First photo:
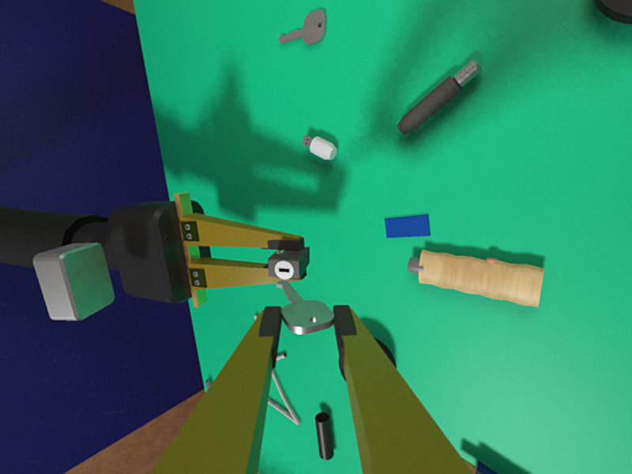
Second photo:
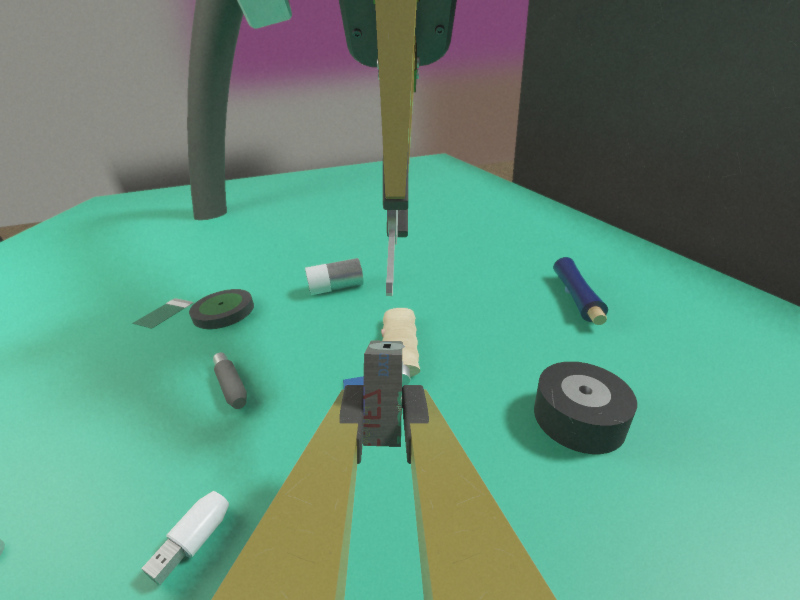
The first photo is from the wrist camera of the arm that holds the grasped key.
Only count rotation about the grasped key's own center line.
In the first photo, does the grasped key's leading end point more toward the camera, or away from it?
Away

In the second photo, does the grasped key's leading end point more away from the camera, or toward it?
Toward

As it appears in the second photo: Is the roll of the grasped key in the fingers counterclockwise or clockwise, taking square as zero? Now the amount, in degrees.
0°
